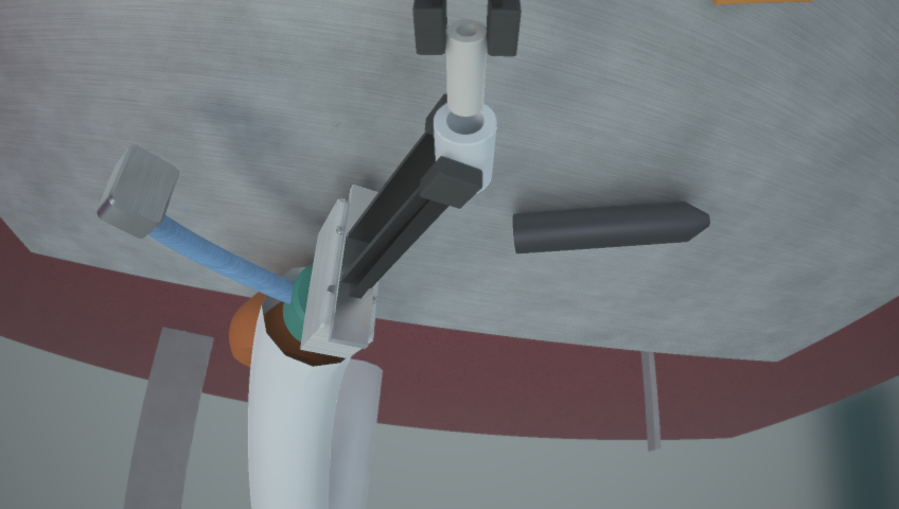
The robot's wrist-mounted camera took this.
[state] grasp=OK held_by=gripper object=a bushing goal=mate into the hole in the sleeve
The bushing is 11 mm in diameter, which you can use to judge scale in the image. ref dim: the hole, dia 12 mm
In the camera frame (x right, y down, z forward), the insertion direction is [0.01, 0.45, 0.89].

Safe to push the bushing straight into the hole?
Yes. It's lined up and straight, so push it straight in.
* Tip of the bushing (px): (465, 103)
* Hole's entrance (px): (465, 120)
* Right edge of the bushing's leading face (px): (483, 103)
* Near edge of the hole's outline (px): (465, 134)
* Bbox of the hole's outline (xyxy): [446, 107, 484, 134]
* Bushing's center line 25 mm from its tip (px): (466, 39)
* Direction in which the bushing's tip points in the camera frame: [0.01, 0.45, 0.89]
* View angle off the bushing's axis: 45°
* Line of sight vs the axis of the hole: 43°
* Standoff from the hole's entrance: 7.8 mm
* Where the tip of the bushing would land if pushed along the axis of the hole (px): (465, 120)
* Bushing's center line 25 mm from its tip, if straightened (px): (466, 39)
